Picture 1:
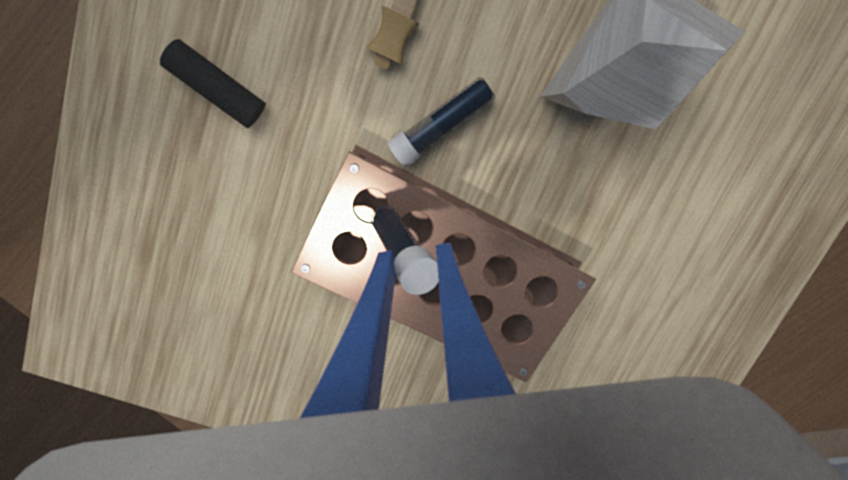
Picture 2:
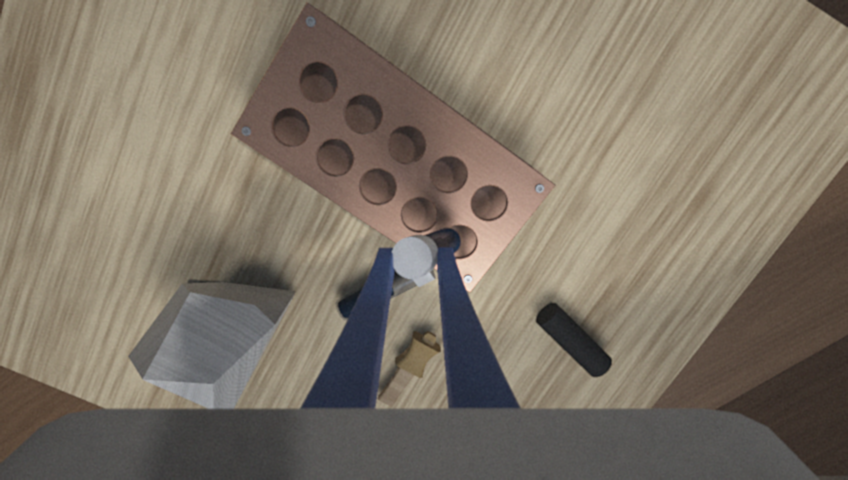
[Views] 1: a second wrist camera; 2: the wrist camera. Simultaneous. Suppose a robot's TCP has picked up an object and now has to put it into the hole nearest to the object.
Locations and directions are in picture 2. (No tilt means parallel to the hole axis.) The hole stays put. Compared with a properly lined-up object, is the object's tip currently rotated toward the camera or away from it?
The tip is rotated 14.5° away from the camera.

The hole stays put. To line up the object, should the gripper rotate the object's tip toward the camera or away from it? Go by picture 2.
Rotate the tip 14.5° toward the camera.

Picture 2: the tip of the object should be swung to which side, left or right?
left

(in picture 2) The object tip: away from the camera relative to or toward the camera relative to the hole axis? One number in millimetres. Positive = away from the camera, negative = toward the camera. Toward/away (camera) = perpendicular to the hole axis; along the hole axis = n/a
-4.8

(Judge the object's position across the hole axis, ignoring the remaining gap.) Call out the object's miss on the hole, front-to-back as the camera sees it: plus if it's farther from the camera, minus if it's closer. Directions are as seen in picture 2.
-4.8 mm

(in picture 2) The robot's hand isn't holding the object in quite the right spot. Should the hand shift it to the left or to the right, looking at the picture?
It should shift it to the right.

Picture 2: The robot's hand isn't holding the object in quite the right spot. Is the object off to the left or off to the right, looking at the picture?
It's off to the left.
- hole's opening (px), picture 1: [370, 206]
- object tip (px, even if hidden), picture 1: [383, 217]
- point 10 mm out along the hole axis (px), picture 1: [368, 211]
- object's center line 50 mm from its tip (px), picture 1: [417, 272]
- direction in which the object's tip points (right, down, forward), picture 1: [-0.31, -0.43, 0.85]
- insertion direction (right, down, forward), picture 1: [0.00, -0.30, 0.95]
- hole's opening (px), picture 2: [459, 242]
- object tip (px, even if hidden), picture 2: [447, 241]
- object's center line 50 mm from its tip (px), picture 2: [414, 256]
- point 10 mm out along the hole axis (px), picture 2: [461, 249]
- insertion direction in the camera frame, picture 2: [0.00, -0.31, 0.95]
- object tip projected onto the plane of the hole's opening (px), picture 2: [446, 234]
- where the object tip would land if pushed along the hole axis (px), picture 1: [384, 212]

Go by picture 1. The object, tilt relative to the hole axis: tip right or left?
left
